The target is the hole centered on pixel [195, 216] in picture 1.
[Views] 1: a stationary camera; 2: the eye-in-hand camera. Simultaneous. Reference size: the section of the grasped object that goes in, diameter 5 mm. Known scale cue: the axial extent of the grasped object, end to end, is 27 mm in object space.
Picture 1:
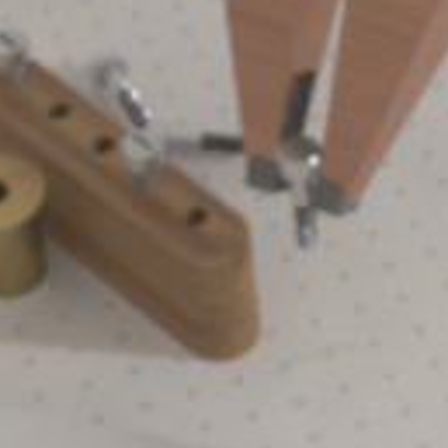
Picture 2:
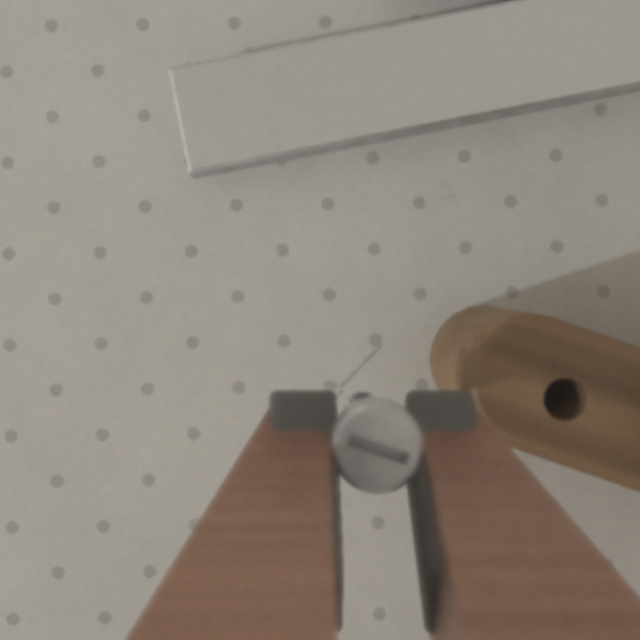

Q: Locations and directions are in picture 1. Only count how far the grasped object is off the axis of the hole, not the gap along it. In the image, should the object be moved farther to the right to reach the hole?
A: No
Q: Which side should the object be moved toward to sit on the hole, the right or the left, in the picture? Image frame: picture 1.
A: left
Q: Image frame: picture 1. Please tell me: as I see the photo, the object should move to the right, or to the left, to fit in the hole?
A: To the left
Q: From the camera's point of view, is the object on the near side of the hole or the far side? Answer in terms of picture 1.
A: The near side.
